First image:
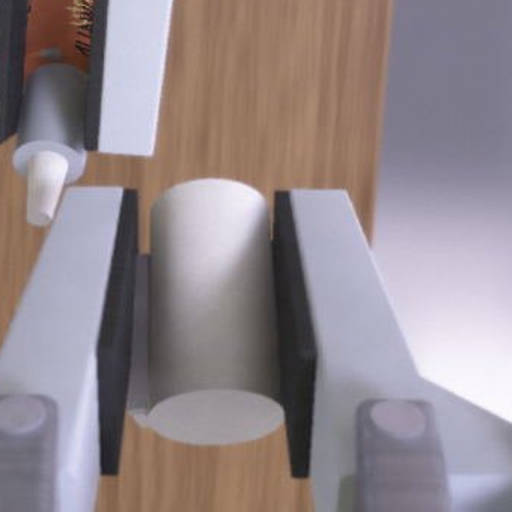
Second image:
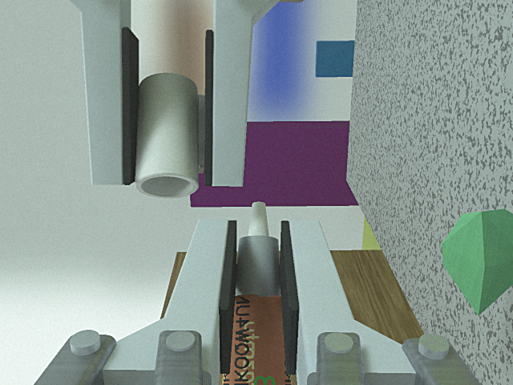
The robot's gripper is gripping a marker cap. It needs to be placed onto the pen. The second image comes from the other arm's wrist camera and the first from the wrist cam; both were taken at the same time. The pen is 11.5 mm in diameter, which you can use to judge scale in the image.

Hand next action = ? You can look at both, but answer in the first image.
Swing the marker cap's back end 4 degrees to the left and 2 degrees nearer to the camera, pivoting on its leading end. Shift the marker cap 23 mm to the left and 8 mm further from the camera. Then slide it straight on.
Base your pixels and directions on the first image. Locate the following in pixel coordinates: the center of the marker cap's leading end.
(209,212)
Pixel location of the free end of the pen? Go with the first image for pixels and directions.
(39,218)
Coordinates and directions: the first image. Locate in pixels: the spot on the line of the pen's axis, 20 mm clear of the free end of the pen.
(17,344)
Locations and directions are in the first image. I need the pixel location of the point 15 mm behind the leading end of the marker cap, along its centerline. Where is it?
(212,311)
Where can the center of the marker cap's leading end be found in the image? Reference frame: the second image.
(167,187)
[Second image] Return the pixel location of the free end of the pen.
(258,203)
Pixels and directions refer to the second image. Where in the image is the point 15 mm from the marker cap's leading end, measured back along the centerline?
(167,135)
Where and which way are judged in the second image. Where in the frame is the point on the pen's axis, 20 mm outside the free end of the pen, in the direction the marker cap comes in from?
(259,135)
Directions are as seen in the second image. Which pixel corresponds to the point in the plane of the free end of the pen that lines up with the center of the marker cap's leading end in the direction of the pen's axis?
(166,194)
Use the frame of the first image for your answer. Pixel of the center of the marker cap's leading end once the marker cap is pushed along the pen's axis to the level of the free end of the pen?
(210,201)
